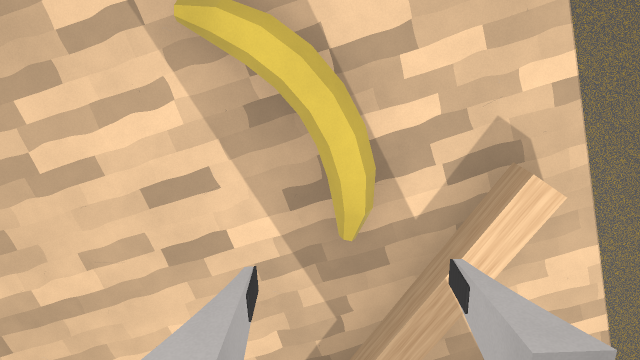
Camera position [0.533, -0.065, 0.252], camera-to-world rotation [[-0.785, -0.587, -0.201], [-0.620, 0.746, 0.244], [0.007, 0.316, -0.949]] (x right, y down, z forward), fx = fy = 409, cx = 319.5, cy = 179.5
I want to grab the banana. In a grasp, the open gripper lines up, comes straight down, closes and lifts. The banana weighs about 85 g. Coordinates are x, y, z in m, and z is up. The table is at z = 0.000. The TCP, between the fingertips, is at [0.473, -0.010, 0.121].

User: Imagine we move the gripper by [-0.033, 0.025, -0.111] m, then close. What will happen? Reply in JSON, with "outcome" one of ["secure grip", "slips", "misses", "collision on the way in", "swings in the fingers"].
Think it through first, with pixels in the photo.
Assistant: Open fingertips: [300, 240] and [407, 236]
Their height above the table: 0.010 m
Way in: clear.
The fingers overlap it by 0.003 m from their tips.
They meet a corner or a slope.
That's too steep for friction to hold.
Answer: {"outcome": "slips"}

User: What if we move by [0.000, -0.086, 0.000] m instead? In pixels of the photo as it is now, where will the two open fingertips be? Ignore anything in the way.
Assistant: [416, 91] and [639, 82]

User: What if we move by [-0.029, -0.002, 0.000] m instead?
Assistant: [321, 315] and [506, 308]

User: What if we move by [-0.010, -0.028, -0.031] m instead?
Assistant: [325, 207] and [489, 200]

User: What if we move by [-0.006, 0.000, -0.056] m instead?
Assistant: [282, 223] and [423, 218]
